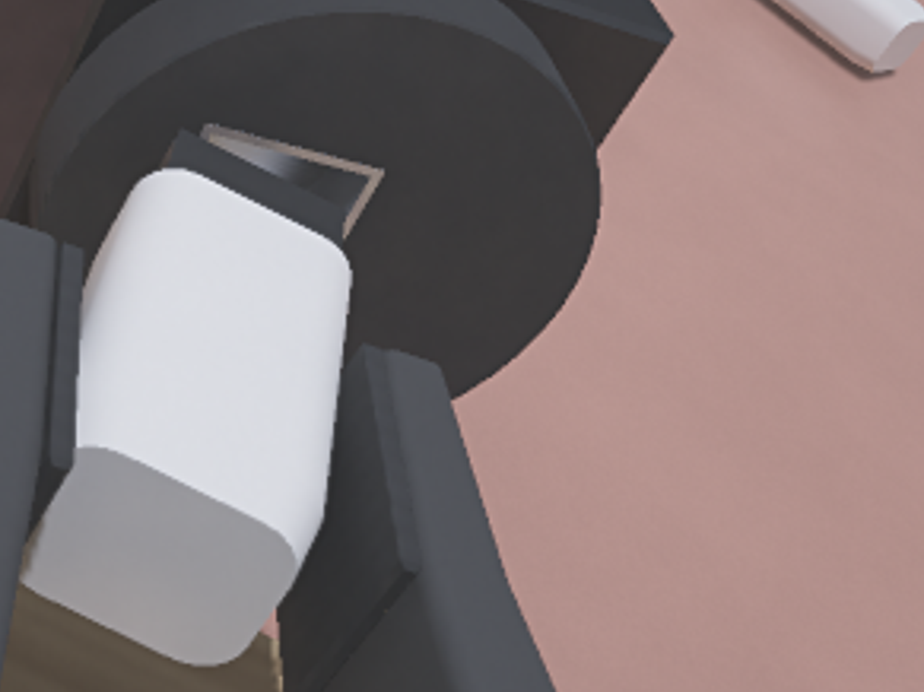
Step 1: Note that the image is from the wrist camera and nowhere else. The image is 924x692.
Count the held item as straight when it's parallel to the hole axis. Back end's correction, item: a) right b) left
a
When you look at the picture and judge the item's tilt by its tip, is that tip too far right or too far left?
The tip is too far right.
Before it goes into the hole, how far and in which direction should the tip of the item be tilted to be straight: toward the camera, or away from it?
11° toward the camera
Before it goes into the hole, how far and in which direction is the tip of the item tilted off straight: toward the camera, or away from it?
11° away from the camera
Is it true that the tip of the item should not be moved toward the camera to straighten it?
No
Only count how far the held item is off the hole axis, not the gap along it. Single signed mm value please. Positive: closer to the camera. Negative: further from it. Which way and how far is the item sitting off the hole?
6.2
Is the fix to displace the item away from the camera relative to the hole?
Yes
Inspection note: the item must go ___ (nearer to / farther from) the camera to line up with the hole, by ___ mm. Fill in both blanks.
Farther from, 6.2 mm
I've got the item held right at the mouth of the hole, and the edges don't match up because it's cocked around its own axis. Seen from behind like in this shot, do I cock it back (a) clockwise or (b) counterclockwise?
b
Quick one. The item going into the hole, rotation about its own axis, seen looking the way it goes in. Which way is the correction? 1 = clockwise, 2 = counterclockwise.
2
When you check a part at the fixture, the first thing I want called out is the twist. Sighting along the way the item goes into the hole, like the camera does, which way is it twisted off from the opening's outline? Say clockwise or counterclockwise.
clockwise
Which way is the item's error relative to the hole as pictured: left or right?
Left
